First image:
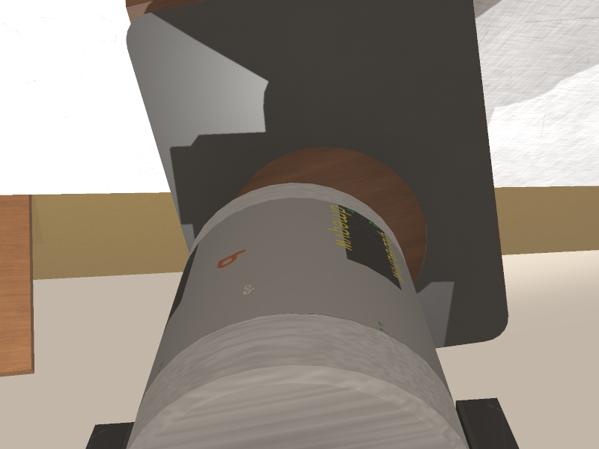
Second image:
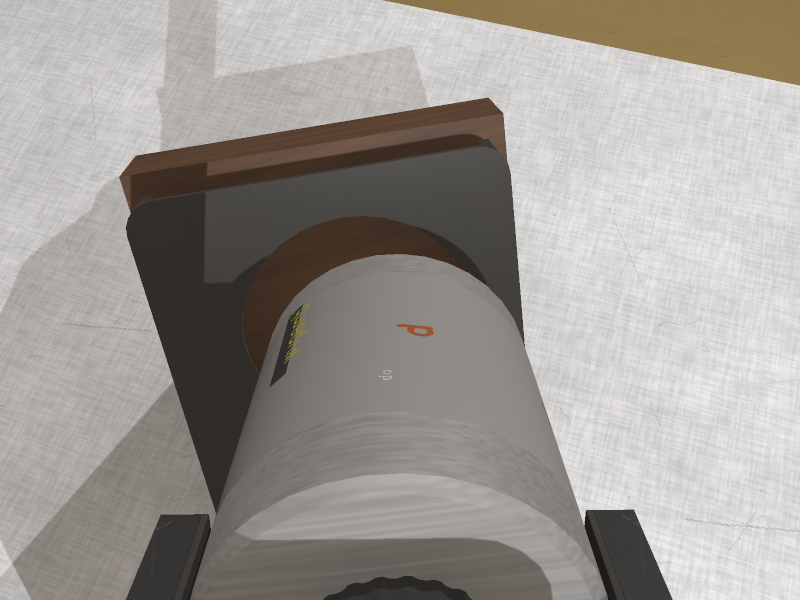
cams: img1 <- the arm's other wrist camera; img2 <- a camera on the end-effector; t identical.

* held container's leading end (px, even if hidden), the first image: [296, 283]
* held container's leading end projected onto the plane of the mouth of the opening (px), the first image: [302, 247]
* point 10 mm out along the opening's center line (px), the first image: [324, 256]
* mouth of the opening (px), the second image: [360, 326]

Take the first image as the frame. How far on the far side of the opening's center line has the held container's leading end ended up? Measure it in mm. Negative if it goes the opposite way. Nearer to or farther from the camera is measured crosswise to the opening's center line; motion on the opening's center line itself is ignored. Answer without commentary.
2.3

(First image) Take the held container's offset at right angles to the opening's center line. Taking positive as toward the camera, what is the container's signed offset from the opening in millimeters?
-2.3 mm

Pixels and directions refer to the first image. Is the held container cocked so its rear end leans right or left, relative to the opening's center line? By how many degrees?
right, 5.0 deg

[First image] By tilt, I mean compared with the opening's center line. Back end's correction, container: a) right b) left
b
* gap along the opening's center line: 27.0 mm
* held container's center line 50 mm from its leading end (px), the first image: [296, 387]
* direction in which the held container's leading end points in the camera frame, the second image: [-0.01, -0.41, 0.91]
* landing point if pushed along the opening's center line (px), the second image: [388, 322]
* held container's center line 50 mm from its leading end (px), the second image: [397, 495]
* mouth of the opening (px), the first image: [325, 243]
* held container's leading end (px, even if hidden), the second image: [396, 371]
